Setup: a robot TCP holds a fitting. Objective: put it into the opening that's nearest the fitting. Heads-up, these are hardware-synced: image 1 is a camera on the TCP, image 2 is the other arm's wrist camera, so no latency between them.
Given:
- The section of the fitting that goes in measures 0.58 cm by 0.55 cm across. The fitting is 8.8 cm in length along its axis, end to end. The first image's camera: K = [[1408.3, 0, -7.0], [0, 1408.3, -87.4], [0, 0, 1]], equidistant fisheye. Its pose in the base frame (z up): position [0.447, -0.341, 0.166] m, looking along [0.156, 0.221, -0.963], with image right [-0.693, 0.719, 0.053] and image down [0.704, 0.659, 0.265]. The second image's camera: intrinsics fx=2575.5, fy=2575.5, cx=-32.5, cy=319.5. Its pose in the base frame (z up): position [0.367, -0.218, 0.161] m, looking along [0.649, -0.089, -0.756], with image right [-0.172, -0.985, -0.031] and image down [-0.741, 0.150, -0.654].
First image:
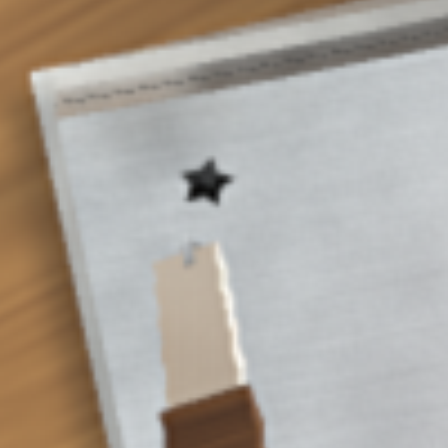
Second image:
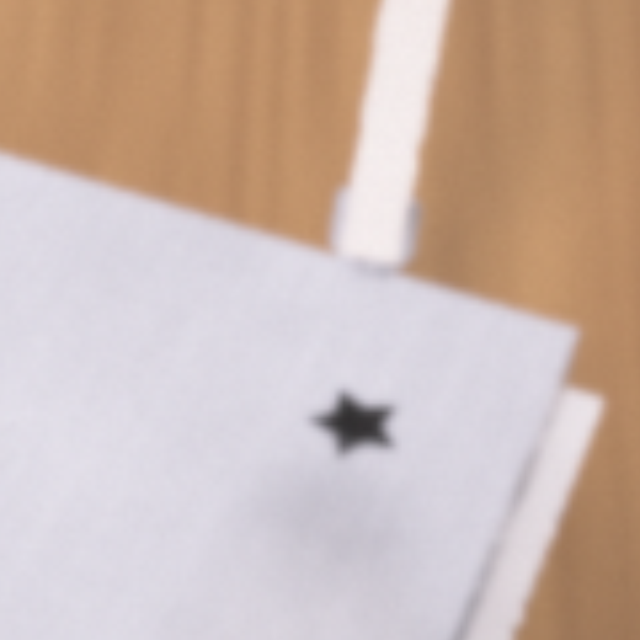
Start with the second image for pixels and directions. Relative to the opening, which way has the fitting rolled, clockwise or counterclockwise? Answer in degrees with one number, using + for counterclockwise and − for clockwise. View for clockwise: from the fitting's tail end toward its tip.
+10
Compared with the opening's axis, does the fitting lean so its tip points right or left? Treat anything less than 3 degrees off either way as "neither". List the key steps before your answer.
Tip at [367, 271]
20 mm back along its center line: [406, 51]
If it were straight, that would be at [402, 51]
The difference has a component of 4.4 px right
At about 15.22 px/mm, that's 4.4 / 15.22 = 0.3 mm
Its tail end leans asin(0.3 / 20) = 1° that way, so its tip points left
=> neither
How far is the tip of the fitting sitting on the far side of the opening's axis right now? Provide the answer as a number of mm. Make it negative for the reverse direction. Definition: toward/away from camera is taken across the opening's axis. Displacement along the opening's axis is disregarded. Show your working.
The second image: tip at [367, 271], opening at [355, 423]
The first image: tip at [186, 246], opening at [206, 183]
Let g be the gap along the axis, d the offset away from the second image's camera, and s the offset to the right in the second image
s ≈ -0.9 mm
In the second image it looks 11.0 mm out along the axis: 0.7 g + 0.72 d = 11.0
In the first image it looks -3.9 mm across the axis (right is positive): -0.99 d - 0.16 s = -3.9
Solving: g = 11.5 mm, d = 4.1 mm
=> +4.1
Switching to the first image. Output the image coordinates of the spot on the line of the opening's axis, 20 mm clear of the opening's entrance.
[223, 264]
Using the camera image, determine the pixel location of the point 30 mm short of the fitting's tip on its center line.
[207, 392]
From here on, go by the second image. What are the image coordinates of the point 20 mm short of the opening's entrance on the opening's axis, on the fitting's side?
[388, 222]
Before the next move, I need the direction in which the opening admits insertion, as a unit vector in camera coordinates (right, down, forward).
[-0.01, 0.72, 0.70]
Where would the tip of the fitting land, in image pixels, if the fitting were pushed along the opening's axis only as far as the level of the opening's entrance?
[349, 383]
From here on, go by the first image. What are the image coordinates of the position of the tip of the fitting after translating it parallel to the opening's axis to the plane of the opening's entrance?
[178, 201]
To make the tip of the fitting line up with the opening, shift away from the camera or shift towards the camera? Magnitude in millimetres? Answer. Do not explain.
Towards, 1.7 mm
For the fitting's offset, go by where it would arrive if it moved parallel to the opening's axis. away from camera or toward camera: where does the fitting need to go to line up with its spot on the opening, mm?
toward camera, 1.7 mm
